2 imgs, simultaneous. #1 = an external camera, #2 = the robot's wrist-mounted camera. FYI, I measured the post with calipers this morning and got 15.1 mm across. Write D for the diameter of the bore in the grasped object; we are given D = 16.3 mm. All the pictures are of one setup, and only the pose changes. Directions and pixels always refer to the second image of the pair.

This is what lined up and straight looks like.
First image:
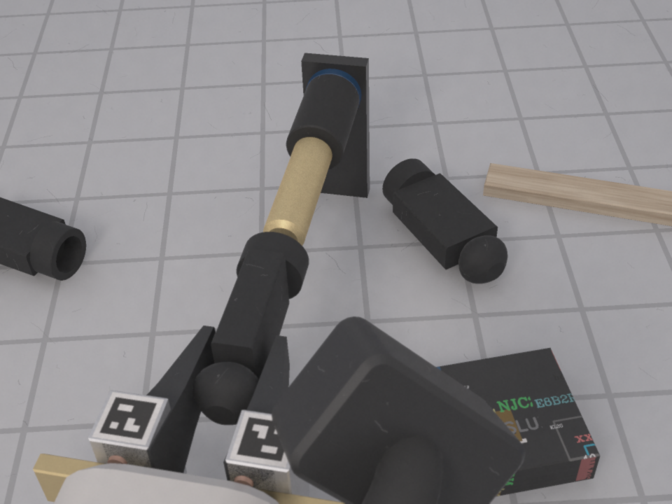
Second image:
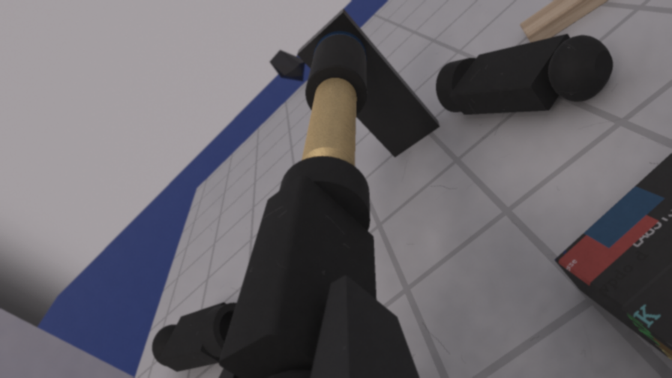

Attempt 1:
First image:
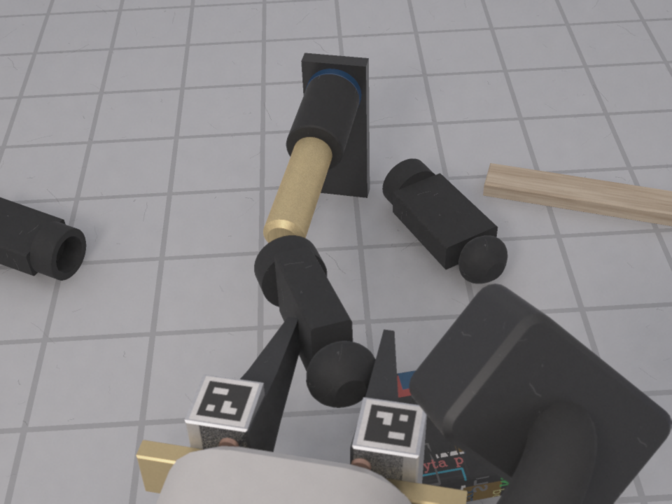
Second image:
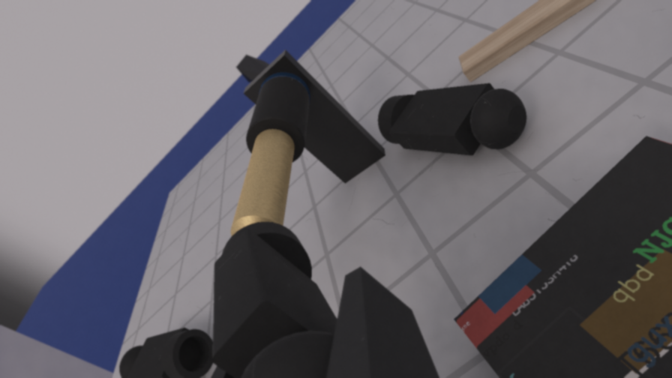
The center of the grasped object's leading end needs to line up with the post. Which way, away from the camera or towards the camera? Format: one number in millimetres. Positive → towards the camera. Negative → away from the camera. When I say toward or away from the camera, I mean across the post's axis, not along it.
-2

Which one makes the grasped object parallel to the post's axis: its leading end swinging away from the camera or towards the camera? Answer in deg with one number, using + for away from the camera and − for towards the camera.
-30
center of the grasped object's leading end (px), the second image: (263, 261)
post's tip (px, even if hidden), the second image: (255, 239)
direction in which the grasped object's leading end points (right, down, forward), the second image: [-0.26, -0.19, 0.95]

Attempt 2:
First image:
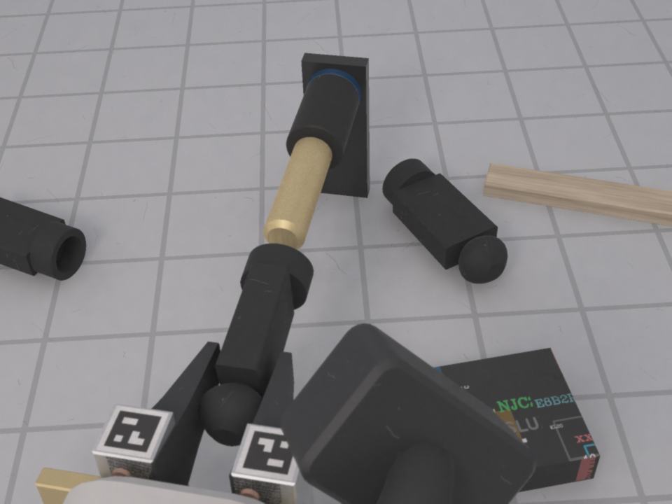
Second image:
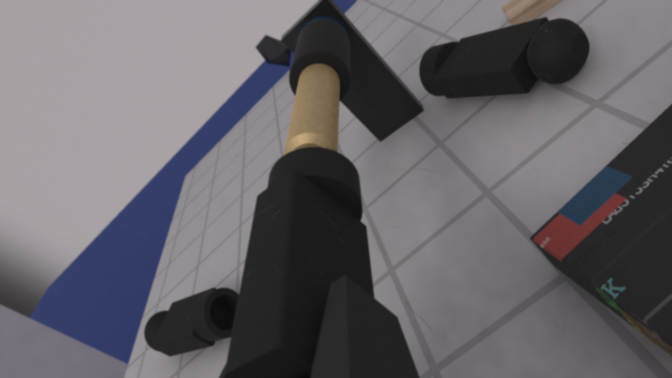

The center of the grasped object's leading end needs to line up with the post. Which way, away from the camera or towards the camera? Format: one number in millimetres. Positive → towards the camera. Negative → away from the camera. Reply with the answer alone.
-2

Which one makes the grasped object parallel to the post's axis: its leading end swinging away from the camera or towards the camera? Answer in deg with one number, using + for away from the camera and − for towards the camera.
3
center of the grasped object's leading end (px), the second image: (314, 183)
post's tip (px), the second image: (310, 160)
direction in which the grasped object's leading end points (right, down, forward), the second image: [-0.01, -0.66, 0.75]

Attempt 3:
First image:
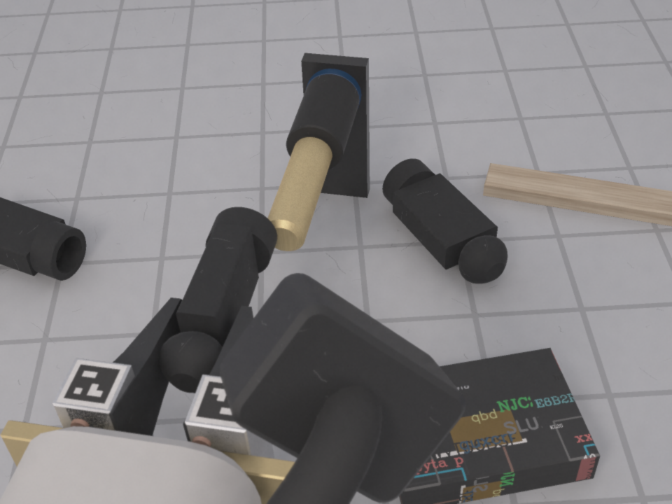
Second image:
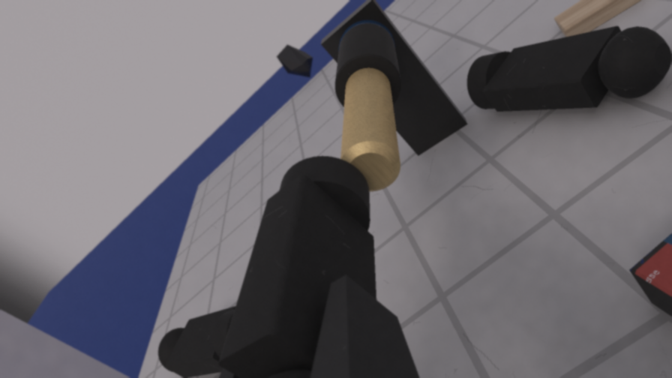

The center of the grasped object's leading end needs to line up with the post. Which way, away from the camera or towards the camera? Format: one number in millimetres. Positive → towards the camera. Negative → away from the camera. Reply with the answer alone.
7

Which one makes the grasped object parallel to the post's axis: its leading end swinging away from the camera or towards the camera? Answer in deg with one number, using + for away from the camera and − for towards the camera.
0
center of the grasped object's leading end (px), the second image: (324, 193)
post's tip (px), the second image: (370, 171)
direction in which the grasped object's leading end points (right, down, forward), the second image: [0.05, -0.59, 0.81]
